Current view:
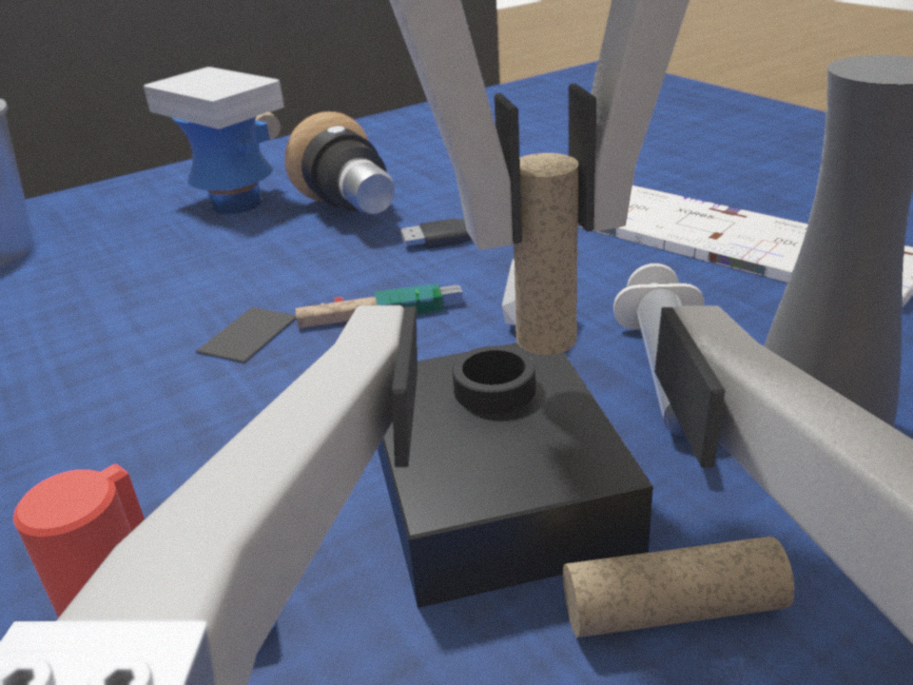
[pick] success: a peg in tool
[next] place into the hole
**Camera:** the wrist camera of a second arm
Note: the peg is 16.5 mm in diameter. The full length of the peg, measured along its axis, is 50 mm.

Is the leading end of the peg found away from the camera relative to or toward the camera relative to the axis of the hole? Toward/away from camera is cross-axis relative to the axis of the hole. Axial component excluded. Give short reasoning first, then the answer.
Tip at (546, 338), hole at (493, 367)
Gap along the axis ≈ 10.1 mm
Pushed straight in, it lands at (546, 368)
Its miss has a component of 3.5 px toward the camera
Scale that way ≈ 1.95 px/mm
Offset = 3.5 / 1.95 = 1.8 mm
Answer: toward
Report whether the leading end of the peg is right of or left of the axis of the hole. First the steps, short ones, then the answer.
Tip at (546, 338), hole at (493, 367)
Gap along the axis ≈ 10.1 mm
Pushed straight in, it lands at (546, 368)
Its miss has a component of 53.1 px right
Scale that way ≈ 3.53 px/mm
Offset = 53.1 / 3.53 = 15.0 mm
Answer: right
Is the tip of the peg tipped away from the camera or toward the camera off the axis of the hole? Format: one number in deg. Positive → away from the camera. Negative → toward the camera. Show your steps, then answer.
If it were straight, the peg would be seen about 58° from end-on
It's seen about 58° from end-on
Its tail end leans 58 - 58 = 0°
Answer: 0
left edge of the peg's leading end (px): (516, 339)
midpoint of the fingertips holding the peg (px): (545, 227)
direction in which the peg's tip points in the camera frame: [0.07, 0.85, 0.52]
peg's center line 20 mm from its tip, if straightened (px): (545, 273)
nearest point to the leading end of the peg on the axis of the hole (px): (492, 336)
